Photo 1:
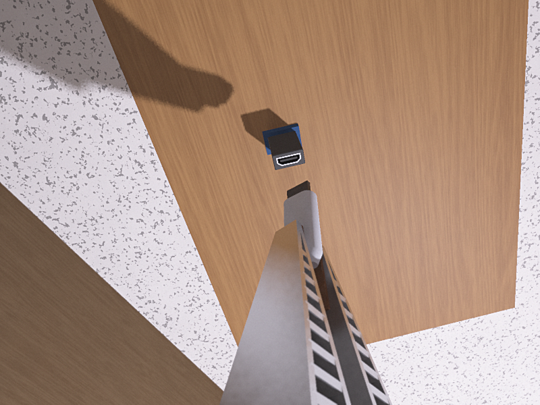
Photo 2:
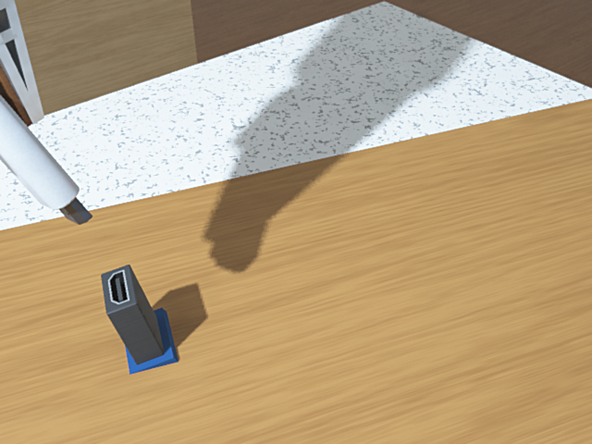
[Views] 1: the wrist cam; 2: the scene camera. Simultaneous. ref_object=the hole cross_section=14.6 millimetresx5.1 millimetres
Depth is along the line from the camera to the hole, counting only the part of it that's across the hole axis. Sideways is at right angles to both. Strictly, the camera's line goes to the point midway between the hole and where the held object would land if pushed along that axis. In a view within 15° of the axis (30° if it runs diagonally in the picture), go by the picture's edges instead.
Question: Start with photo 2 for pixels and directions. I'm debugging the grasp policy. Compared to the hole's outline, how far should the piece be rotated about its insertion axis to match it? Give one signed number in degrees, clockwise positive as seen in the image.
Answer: 28°

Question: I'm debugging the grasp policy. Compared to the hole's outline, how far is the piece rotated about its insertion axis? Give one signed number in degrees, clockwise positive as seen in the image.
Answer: -28°

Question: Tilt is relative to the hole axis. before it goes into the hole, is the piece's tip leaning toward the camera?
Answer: yes

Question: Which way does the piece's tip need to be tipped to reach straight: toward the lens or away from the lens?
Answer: Away from the lens, by 12°.
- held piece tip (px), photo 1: (299, 187)
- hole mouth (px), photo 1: (288, 159)
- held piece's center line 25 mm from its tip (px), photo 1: (301, 223)
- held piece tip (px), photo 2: (78, 217)
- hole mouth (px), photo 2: (118, 287)
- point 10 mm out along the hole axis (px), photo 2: (107, 268)
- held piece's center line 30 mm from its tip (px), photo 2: (12, 143)
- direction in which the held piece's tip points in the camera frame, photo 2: [0.44, 0.70, 0.55]
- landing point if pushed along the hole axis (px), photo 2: (118, 289)
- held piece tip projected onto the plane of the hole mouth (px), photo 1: (290, 159)
